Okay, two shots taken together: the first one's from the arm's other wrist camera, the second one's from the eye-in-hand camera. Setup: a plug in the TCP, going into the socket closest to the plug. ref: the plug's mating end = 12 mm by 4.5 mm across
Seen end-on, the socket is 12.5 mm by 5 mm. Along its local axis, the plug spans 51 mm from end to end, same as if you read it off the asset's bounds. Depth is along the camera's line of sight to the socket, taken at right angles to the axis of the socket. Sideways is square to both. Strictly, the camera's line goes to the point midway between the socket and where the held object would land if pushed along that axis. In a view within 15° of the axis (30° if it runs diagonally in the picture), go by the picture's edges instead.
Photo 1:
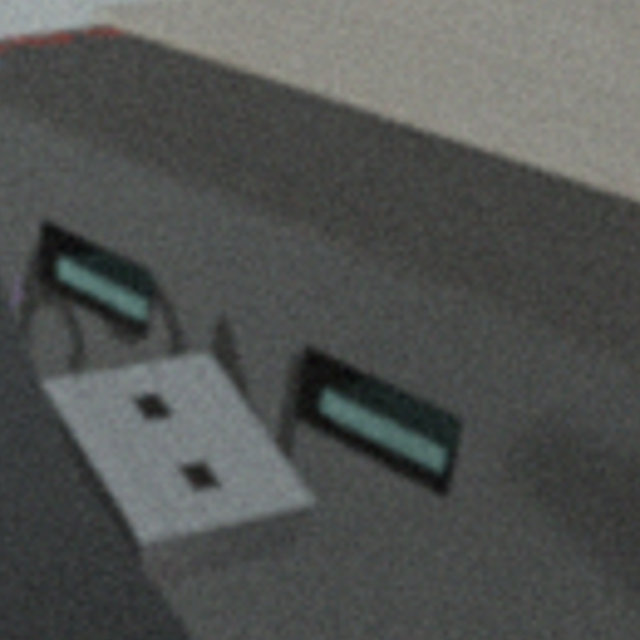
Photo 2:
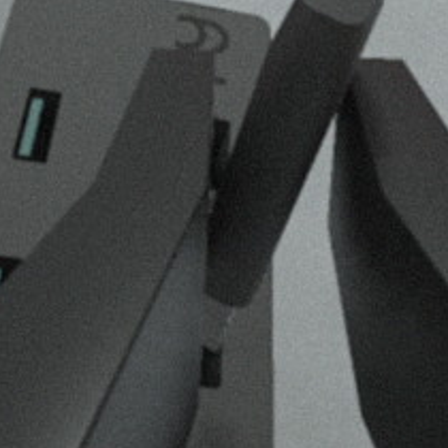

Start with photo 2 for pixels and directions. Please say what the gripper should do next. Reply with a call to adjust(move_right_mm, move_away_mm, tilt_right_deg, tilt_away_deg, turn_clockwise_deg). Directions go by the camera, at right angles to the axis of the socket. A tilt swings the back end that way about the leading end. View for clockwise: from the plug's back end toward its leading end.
adjust(0.1, 0.0, 3, -5, -23)

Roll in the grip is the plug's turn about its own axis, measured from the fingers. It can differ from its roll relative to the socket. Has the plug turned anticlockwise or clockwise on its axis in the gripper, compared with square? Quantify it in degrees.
22° clockwise

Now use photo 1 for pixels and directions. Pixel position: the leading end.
(249, 451)

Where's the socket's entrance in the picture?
(373, 418)

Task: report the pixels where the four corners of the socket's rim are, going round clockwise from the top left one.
(303, 342), (464, 419), (448, 500), (291, 418)

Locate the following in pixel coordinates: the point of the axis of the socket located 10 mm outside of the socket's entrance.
(239, 453)

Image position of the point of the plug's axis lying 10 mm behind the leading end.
(95, 482)

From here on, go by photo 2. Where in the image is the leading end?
(219, 299)

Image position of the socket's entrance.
(203, 333)

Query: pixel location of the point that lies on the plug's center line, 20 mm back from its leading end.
(260, 196)

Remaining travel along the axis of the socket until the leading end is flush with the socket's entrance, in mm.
9 mm

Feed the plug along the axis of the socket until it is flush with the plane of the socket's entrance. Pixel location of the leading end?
(202, 332)

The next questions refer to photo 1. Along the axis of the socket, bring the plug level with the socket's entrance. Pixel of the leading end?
(372, 420)

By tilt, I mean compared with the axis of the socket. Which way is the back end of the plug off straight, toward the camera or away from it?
Away from the camera, by 5°.

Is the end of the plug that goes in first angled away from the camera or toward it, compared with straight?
toward
